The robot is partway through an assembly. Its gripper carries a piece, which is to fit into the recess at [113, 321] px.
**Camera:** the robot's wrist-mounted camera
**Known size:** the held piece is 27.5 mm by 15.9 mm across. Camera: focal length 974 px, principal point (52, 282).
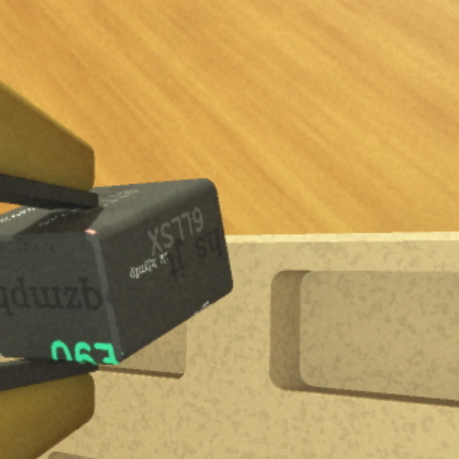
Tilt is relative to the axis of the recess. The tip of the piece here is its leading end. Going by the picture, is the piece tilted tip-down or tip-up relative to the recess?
tip-up
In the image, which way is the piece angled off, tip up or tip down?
Tip up
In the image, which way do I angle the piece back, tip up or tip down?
Tip down
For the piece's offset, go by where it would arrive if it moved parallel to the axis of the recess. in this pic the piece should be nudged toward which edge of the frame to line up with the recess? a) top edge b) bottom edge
b
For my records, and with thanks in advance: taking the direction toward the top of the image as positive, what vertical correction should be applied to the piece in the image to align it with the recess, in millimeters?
-12 mm
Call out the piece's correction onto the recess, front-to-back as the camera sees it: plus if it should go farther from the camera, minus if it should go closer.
+18 mm
